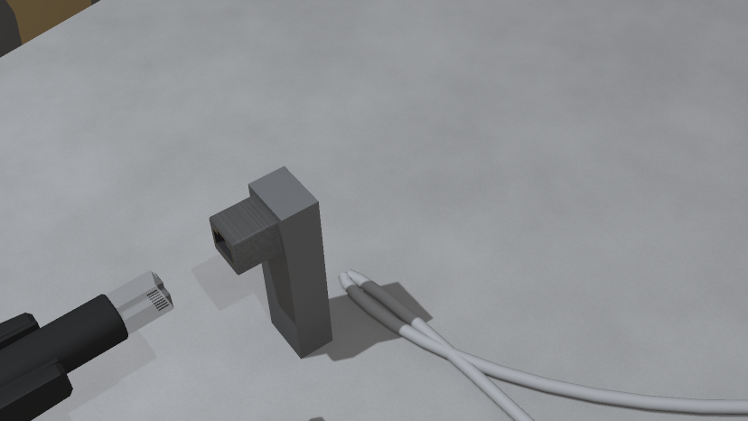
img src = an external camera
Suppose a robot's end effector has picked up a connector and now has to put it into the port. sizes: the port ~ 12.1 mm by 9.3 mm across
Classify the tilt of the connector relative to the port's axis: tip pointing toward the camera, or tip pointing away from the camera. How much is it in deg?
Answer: Away, 1°
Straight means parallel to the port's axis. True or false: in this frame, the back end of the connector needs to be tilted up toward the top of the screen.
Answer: True
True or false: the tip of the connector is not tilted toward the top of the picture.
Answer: False
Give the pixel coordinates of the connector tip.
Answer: x=162, y=289
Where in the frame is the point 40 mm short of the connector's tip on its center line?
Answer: x=34, y=361
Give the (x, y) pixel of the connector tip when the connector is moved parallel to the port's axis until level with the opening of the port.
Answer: x=250, y=242
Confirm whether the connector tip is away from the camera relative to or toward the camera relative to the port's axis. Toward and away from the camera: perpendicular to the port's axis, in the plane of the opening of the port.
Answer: Toward
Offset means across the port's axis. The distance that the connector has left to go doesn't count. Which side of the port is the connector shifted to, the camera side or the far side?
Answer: The camera side, 32.2 mm.
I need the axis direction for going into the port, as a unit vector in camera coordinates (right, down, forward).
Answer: [0.82, -0.43, 0.37]
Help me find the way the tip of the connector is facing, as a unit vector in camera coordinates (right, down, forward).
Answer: [0.80, -0.45, 0.39]
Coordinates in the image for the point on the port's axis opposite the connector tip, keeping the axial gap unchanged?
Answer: x=142, y=288
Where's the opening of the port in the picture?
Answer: x=223, y=246
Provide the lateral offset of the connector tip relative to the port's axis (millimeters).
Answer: 32.3 mm
